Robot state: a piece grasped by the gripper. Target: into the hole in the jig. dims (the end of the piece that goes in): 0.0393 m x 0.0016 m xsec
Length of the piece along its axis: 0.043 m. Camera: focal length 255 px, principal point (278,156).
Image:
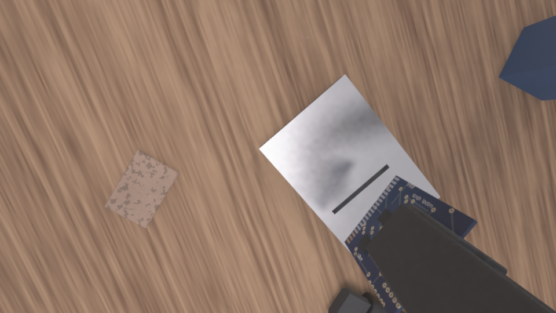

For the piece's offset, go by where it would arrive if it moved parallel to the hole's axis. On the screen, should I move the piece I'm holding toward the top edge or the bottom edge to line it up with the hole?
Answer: top
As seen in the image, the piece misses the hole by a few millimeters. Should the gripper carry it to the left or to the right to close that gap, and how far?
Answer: To the right, 5 mm
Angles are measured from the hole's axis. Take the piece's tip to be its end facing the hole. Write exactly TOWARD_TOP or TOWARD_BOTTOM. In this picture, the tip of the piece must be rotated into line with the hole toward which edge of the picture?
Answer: TOWARD_BOTTOM
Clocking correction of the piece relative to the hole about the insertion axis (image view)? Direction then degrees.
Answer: CW 16 deg
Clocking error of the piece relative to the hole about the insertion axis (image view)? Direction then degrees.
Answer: CCW 16 deg
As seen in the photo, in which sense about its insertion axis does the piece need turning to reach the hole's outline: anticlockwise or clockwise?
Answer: clockwise
